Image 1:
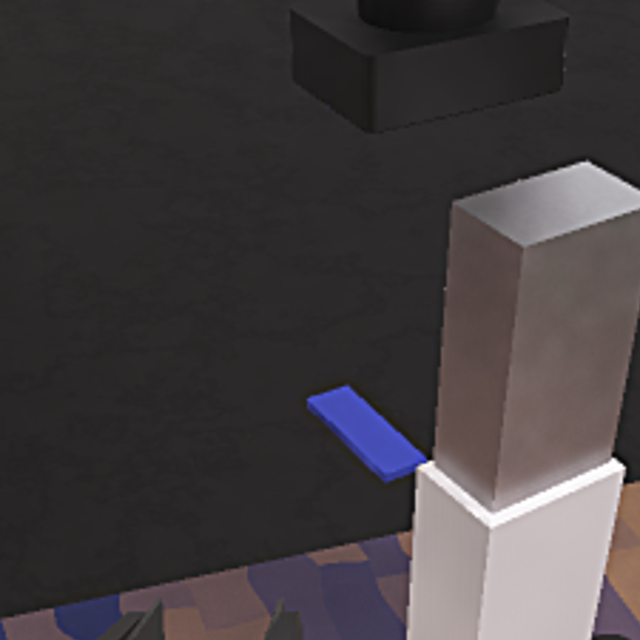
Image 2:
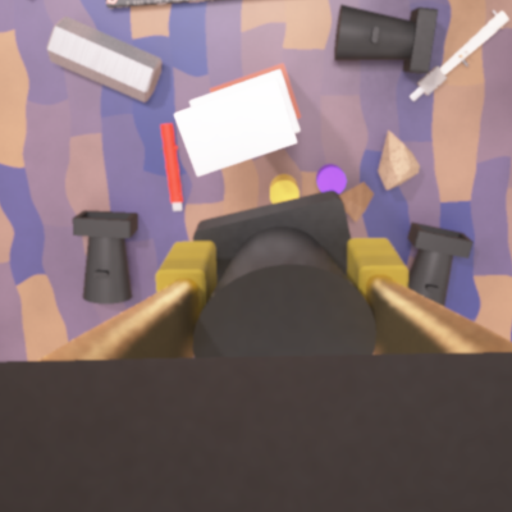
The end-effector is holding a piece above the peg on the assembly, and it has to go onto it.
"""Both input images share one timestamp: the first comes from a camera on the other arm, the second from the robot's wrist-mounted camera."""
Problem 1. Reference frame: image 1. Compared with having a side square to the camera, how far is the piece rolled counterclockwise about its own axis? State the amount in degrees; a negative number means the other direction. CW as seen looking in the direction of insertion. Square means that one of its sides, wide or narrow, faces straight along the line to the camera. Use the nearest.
32.1
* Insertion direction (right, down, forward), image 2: [0.00, -0.26, 0.96]
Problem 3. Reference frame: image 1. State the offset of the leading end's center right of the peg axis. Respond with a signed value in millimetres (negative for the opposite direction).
-18.8
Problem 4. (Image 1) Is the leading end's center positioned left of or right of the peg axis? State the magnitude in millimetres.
18.8 mm left
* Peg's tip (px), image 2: [235, 128]
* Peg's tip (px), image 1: [556, 201]
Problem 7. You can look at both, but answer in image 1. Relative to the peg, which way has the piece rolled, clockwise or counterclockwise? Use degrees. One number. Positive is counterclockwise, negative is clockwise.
-5.4
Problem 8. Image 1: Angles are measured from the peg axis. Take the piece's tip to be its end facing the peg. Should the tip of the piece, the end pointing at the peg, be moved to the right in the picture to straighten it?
No
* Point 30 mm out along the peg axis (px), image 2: [225, 141]
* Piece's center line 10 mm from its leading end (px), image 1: [428, 8]
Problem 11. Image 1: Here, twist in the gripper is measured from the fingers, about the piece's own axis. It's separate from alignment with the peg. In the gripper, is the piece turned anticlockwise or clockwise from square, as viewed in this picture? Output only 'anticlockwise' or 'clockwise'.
anticlockwise
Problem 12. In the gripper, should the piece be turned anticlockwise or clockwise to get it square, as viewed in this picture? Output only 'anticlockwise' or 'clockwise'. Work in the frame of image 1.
clockwise
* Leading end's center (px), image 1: [426, 85]
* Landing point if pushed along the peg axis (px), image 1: [424, 124]
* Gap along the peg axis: 5.4 mm
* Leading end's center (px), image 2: [278, 253]
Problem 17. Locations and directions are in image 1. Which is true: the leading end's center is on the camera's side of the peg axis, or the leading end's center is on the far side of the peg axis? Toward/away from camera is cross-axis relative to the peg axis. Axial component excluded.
Far side
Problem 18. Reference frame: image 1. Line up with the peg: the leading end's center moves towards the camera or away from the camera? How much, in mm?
21.3 mm towards
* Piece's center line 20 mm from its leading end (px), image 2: [280, 282]
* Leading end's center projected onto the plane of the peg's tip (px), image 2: [278, 247]
